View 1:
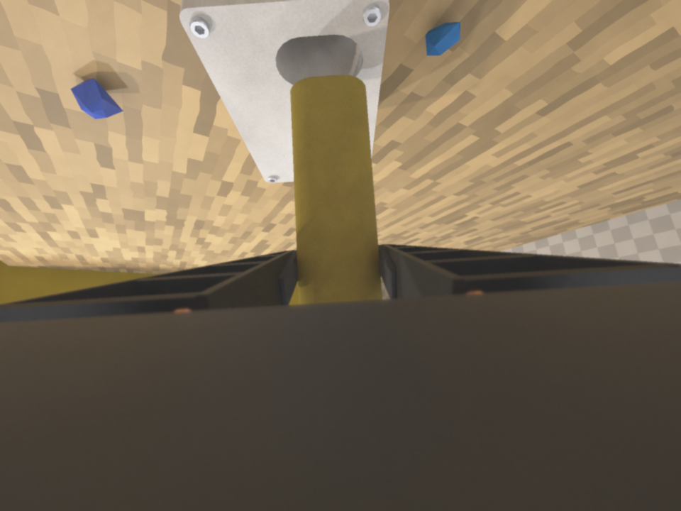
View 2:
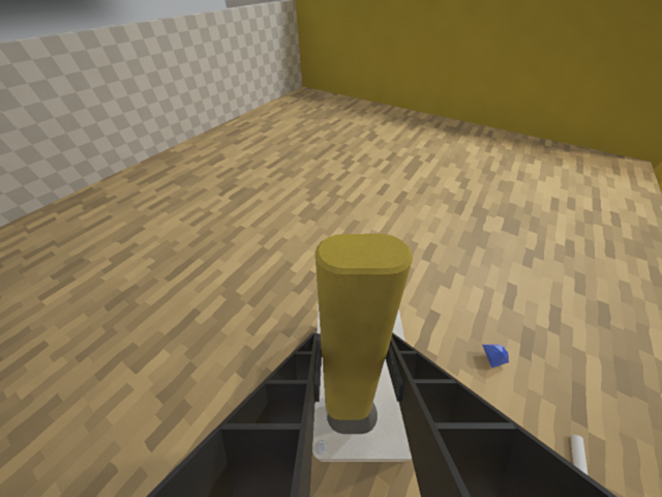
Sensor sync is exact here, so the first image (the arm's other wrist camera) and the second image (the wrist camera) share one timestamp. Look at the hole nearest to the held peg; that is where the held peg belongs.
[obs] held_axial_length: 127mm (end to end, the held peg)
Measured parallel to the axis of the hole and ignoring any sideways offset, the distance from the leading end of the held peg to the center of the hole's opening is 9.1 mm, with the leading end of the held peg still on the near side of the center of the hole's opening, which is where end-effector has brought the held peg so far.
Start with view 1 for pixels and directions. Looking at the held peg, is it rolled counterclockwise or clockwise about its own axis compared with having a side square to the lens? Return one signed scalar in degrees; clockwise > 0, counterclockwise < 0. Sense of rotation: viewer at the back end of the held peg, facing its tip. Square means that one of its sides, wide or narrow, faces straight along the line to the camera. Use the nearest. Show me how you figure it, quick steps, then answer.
Across its tip, its midline runs from x=293, y=92 to x=362, y=87
Square to the camera, that would run from x=293, y=92 to x=362, y=88
So it's rolled about 1° counterclockwise
So: -1

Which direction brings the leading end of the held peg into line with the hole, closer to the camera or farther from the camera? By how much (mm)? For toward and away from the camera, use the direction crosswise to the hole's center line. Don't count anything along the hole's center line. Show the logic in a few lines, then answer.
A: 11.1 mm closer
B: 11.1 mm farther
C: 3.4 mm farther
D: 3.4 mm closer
Tip at x=328, y=90, hole at x=319, y=63
Gap along the axis ≈ 9.1 mm
Pushed straight in, it lands at x=327, y=71
Its miss has a component of 7.8 px farther from the camera
Scale that way ≈ 2.28 px/mm
Offset = 7.8 / 2.28 = 3.4 mm
So: D

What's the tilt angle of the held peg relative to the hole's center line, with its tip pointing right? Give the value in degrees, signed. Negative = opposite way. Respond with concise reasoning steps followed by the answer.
Tip at x=328, y=90
50 mm back along its center line: x=335, y=218
If it were straight, that would be at x=334, y=212
The difference has a component of 1.2 px right
At about 2.91 px/mm, that's 1.2 / 2.91 = 0.4 mm
Its back end leans asin(0.4 / 50) = 0° that way
So: 0

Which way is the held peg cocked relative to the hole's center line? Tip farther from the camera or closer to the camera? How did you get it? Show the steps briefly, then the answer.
Tip at x=328, y=90
50 mm back along its center line: x=335, y=218
If it were straight, that would be at x=334, y=212
The difference has a component of 7.7 px farther from the camera
At about 1.15 px/mm, that's 7.7 / 1.15 = 6.7 mm
Its back end leans asin(6.7 / 50) = 8° that way, so its tip points closer to the camera
So: Closer
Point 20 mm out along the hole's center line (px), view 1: x=321, y=107
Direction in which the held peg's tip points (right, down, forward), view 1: [-0.06, -0.99, 0.14]
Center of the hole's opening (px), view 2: x=351, y=413
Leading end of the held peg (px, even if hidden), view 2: x=348, y=403
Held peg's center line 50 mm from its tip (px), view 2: x=351, y=367
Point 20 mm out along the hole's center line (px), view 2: x=353, y=407
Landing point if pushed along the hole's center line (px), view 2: x=347, y=406

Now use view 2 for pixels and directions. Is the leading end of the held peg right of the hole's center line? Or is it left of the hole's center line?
Left
